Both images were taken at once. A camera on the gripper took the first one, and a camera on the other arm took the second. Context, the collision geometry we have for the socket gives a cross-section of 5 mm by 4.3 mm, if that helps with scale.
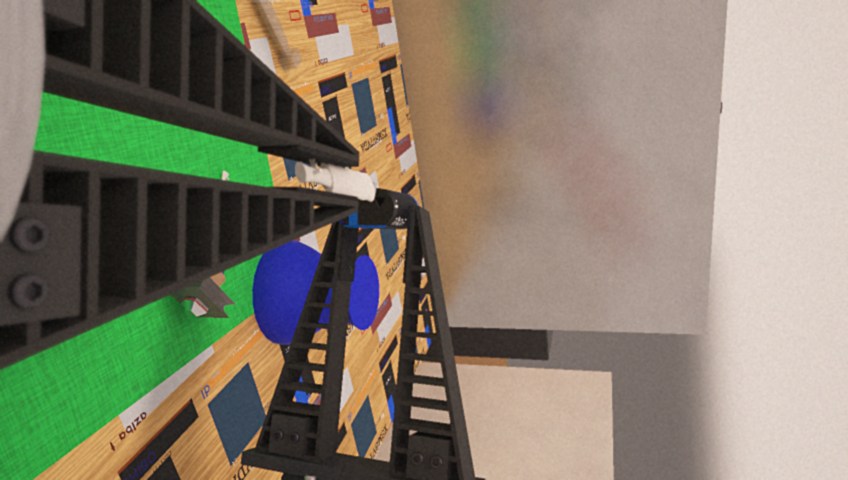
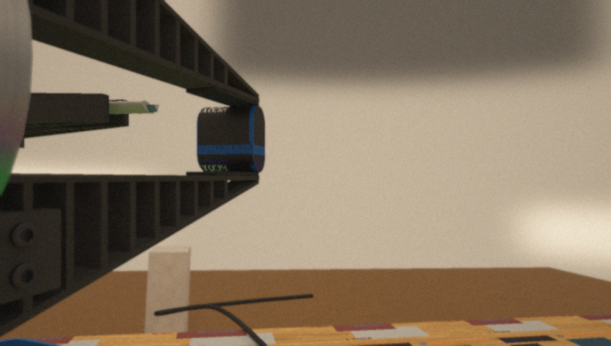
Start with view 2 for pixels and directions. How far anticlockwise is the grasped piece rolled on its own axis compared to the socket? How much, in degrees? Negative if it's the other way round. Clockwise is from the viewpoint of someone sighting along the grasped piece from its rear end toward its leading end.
19
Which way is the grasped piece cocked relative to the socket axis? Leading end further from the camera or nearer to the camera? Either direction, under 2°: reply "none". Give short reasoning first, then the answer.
Leading end at [157, 107]
20 mm back along its center line: [120, 107]
If it were straight, that would be at [120, 108]
The difference has a component of 0.0 px further from the camera
At about 1.34 px/mm, that's 0.0 / 1.34 = 0.0 mm
Its rear end leans asin(0.0 / 20) = 0° that way
Answer: none
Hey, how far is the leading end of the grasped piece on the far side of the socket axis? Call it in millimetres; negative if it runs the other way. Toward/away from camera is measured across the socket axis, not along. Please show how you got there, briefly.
View 2: leading end at [157, 107], socket at [207, 125]
View 1: leading end at [373, 188], socket at [379, 200]
Let g be the gap along the axis, d the offset away from view 2's camera, and s the offset downward in view 2
s ≈ -9.5 mm
In view 2 it looks 23.1 mm out along the axis: 0.9 g - 0.44 d - 0.01 s = 23.1
In view 1 it looks -4.0 mm across the axis (down is positive): -1.0 d - 0.02 s = -4.0
Solving: g = 27.6 mm, d = 4.2 mm
Answer: 4.2
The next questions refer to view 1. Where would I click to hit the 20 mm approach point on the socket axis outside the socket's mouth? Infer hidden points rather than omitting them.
[357, 197]
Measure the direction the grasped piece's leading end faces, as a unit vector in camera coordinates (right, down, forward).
[0.31, -0.01, 0.95]
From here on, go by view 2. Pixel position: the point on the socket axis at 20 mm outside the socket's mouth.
[168, 126]
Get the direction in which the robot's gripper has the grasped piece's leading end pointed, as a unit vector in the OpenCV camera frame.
[0.98, 0.02, -0.20]
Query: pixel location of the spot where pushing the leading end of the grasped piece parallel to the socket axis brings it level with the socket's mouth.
[209, 104]
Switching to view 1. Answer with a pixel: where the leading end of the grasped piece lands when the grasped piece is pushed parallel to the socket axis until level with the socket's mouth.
[402, 194]
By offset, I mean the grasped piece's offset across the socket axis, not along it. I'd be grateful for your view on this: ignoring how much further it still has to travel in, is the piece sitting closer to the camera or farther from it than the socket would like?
closer
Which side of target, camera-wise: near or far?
Near.
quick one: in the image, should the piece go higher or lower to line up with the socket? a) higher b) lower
b
